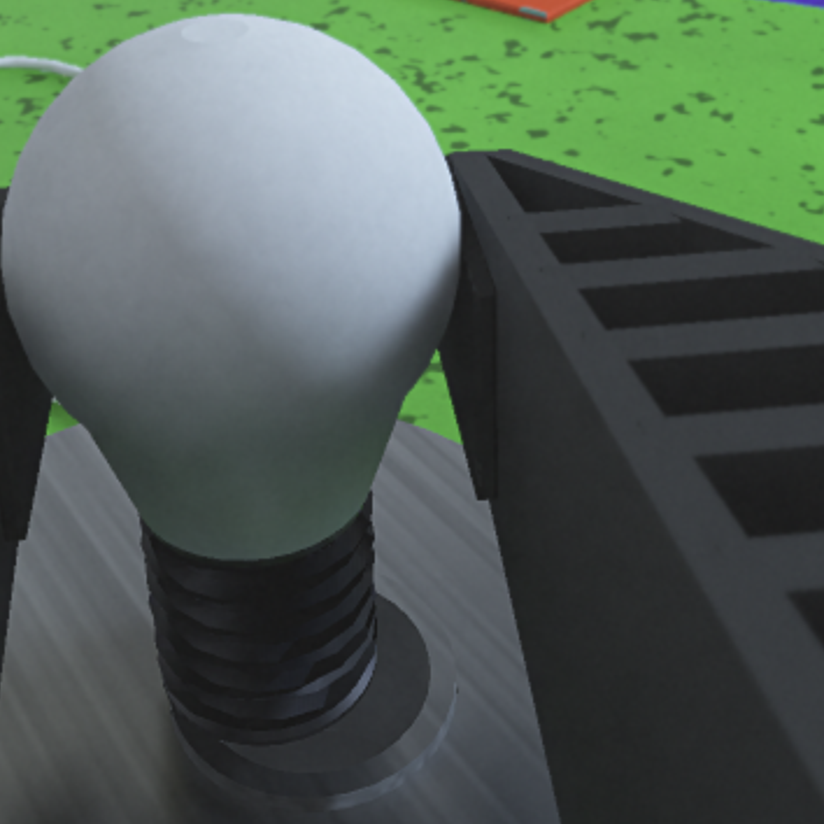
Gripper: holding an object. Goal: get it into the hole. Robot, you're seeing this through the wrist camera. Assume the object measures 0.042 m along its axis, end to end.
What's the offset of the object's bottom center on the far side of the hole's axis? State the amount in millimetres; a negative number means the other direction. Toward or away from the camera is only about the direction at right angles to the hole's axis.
0.6
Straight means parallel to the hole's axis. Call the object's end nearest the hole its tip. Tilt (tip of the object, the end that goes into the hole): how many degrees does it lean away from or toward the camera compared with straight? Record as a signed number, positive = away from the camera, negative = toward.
-2°
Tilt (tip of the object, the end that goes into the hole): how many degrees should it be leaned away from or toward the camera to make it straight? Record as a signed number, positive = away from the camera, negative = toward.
2°
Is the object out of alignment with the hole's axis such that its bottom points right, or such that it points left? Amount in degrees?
1° right
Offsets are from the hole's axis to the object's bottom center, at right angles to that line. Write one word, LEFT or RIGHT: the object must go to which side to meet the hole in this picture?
RIGHT
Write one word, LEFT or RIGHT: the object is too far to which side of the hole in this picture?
LEFT
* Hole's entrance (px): (311, 668)
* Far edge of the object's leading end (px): (265, 581)
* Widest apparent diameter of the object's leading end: 216 px
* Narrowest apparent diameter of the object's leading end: 168 px
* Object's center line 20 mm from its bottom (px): (245, 388)
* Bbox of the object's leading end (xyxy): [161, 580, 376, 750]
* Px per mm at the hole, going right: 16.1
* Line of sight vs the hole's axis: 43°
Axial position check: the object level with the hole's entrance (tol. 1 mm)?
Yes
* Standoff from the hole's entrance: 0.4 mm
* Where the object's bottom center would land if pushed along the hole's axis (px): (269, 663)
